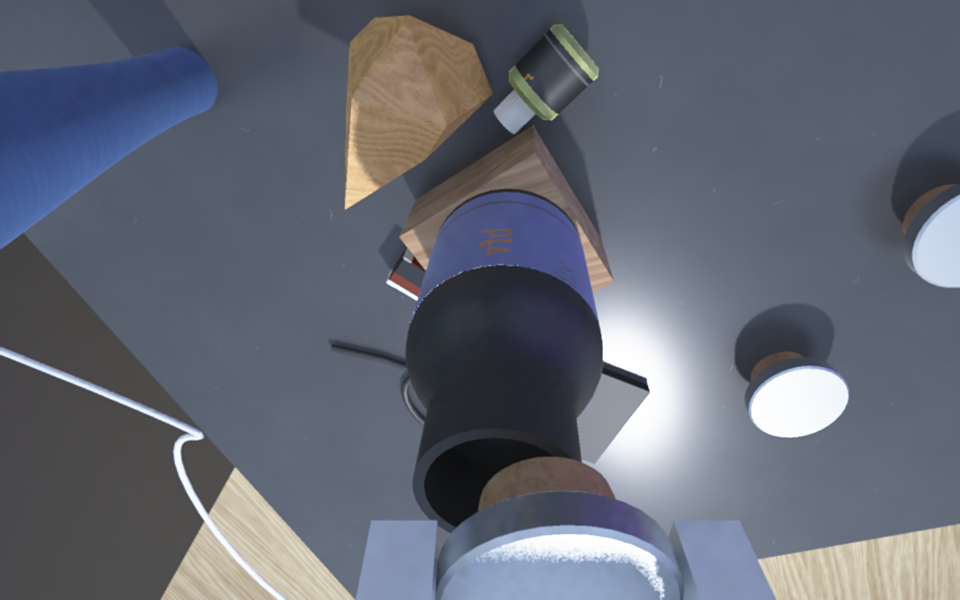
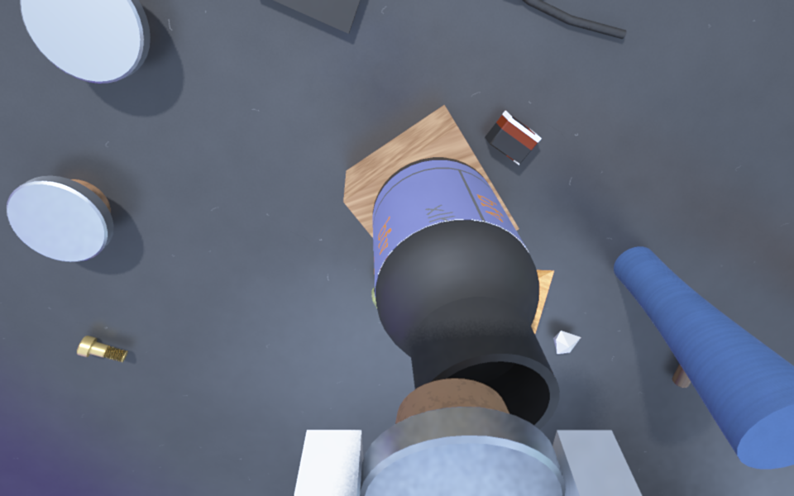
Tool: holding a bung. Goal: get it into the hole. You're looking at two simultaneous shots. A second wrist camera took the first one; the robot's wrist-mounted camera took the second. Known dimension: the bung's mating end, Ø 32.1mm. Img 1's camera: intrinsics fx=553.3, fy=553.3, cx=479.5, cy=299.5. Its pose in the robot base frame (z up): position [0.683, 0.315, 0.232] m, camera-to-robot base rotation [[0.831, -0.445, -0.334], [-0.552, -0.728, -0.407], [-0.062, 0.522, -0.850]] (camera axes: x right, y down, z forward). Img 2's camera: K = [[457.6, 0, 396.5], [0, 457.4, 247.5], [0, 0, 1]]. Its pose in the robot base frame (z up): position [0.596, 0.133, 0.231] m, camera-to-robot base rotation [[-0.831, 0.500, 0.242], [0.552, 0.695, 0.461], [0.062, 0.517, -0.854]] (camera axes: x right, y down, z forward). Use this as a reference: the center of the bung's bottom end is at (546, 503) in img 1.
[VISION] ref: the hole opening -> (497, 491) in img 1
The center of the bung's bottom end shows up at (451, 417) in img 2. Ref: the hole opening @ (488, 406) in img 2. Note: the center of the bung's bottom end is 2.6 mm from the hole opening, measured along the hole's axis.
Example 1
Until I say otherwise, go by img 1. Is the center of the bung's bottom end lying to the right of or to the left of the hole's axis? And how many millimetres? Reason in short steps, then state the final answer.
Leading end at (546, 503), hole at (497, 491)
Gap along the axis ≈ 2.6 mm
Pushed straight in, it lands at (545, 493)
Its miss has a component of 47.6 px right
Scale that way ≈ 4.55 px/mm
Offset = 47.6 / 4.55 = 10.5 mm
Answer: right, 10.5 mm
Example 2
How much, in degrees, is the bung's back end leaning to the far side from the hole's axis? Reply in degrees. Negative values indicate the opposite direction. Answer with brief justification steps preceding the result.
If it were straight, the bung would be seen about 52° from end-on
It's seen about 52° from end-on
Its back end leans 52 - 52 = 0°
Answer: 0
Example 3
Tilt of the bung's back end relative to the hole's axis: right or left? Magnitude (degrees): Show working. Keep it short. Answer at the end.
Leading end at (546, 503)
20 mm back along its center line: (557, 593)
If it were straight, that would be at (550, 593)
The difference has a component of 6.8 px right
At about 5.45 px/mm, that's 6.8 / 5.45 = 1.2 mm
Its back end leans asin(1.2 / 20) = 3° that way, so its leading end points left
Answer: right, 3 deg
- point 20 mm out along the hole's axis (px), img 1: (494, 577)
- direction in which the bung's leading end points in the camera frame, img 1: [0.00, -0.52, 0.85]
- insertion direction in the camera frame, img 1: [0.06, -0.52, 0.85]
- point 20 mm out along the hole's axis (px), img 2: (509, 476)
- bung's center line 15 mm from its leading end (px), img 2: (458, 470)
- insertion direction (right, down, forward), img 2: [-0.06, -0.52, 0.85]
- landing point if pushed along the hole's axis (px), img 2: (449, 408)
